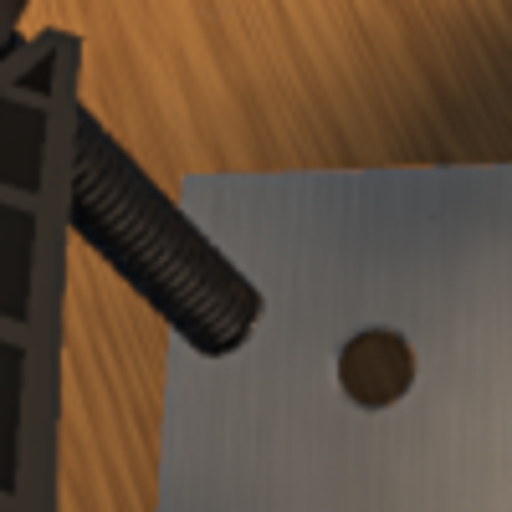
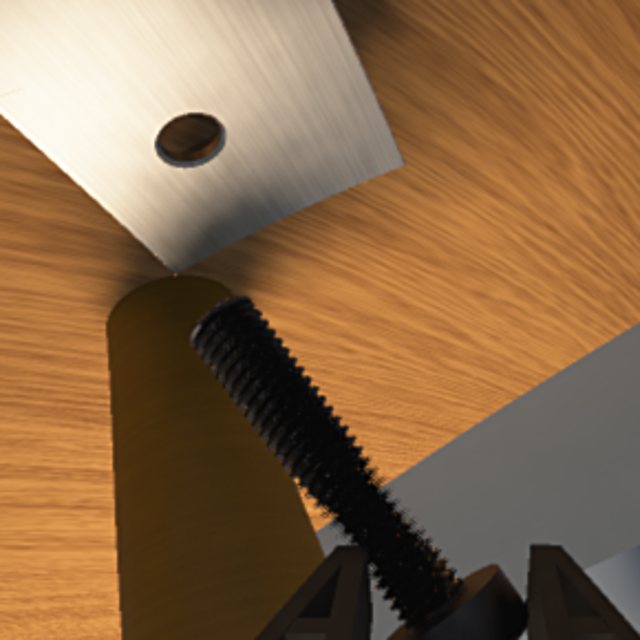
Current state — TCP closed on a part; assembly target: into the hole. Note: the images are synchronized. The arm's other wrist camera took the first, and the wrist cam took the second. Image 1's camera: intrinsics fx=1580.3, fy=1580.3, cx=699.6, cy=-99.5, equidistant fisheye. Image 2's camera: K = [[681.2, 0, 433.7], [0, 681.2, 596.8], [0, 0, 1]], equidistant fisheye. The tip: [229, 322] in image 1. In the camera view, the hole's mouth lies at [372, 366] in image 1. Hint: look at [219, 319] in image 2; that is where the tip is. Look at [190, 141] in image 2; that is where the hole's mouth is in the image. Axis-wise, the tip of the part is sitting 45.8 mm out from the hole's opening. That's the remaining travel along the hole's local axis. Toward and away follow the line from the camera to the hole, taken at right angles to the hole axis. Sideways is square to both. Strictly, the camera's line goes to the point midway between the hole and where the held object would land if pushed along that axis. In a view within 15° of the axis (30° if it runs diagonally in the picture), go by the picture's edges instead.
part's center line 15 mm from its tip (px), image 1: [148, 241]
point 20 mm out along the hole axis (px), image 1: [322, 336]
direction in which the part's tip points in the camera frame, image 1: [0.38, 0.72, 0.58]
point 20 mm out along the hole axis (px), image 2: [202, 212]
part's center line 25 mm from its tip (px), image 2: [331, 468]
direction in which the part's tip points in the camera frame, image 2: [-0.60, -0.79, -0.14]
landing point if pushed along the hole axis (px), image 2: [185, 123]
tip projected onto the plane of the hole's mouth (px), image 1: [363, 395]
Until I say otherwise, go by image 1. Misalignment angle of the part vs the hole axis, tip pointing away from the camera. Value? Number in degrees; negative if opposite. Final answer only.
-25
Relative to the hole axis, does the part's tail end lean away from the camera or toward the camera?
away
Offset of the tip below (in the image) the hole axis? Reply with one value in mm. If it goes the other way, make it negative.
4
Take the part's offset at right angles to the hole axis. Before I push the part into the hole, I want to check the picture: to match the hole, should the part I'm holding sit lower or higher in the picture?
higher
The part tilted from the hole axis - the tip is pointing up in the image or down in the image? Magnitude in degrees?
12° down
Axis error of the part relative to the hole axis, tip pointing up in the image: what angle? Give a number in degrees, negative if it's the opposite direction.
-12
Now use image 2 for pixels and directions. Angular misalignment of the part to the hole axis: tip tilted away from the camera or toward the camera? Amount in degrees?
15° toward
